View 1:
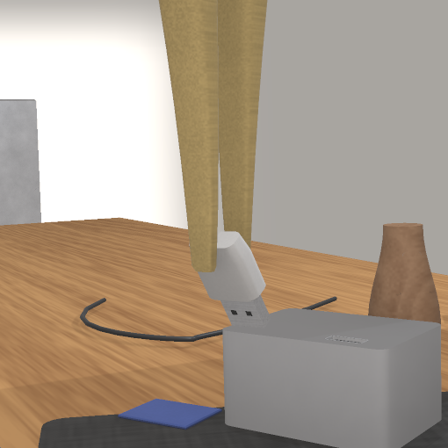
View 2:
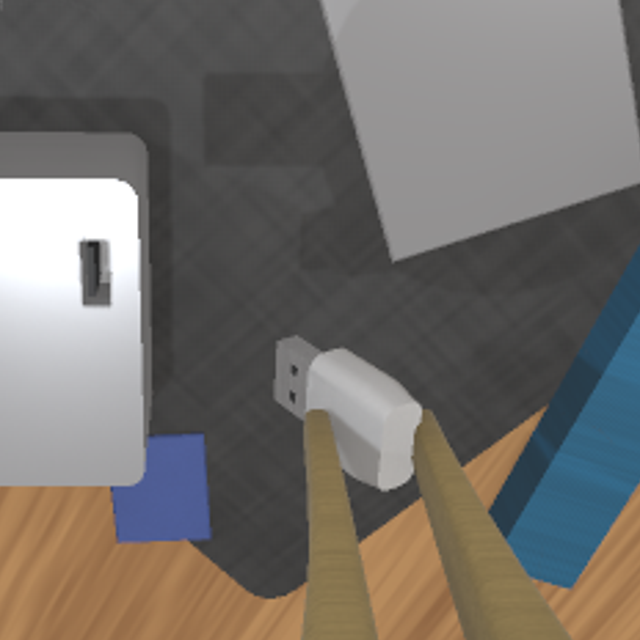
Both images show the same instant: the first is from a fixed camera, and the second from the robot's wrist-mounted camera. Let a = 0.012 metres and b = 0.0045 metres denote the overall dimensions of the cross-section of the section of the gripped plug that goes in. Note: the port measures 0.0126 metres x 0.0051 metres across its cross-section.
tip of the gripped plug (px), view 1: (251, 322)
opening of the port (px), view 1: (346, 339)
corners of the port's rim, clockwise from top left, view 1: (325, 338), (333, 335), (367, 340), (360, 343)
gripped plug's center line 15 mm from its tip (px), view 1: (234, 283)
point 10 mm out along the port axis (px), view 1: (346, 308)
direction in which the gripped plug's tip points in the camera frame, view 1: [0.35, 0.81, 0.47]
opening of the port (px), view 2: (95, 274)
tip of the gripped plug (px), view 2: (285, 367)
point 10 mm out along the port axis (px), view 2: (90, 294)
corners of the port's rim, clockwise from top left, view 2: (79, 240), (108, 240), (111, 306), (83, 306)
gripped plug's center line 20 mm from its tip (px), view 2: (354, 416)
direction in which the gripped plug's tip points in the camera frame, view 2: [-0.53, -0.44, 0.73]
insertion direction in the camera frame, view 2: [0.00, -0.49, 0.87]
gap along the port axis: 10.4 mm
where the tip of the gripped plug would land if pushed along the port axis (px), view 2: (281, 343)
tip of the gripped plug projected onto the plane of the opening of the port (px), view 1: (252, 356)

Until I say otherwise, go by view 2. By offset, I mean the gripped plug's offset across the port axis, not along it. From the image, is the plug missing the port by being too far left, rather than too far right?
No

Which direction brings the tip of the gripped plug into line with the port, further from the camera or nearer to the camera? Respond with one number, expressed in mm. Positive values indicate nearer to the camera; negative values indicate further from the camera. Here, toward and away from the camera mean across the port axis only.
+12.2

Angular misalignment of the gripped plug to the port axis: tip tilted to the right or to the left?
left

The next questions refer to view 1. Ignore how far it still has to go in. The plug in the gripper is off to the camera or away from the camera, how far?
To the camera, 22.3 mm.

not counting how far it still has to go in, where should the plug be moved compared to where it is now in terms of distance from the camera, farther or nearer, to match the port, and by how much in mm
farther, 22.3 mm
